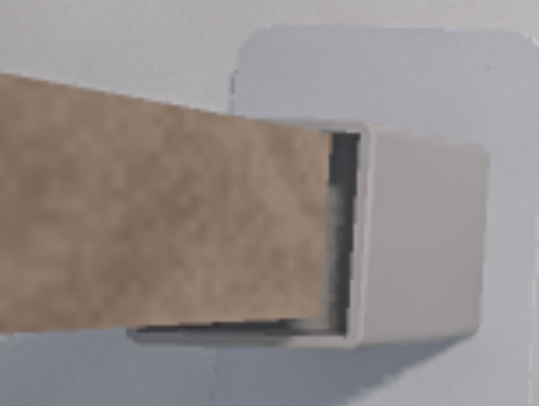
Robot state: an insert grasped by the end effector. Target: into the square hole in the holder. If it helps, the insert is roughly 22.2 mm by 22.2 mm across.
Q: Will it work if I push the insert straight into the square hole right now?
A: Yes. It's lined up and straight, so guide it straight in.
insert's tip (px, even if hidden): (236, 223)
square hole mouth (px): (249, 231)
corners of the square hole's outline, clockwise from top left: (152, 126), (360, 132), (347, 336), (137, 332)
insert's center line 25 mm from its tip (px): (39, 211)
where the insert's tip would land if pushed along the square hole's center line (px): (249, 224)
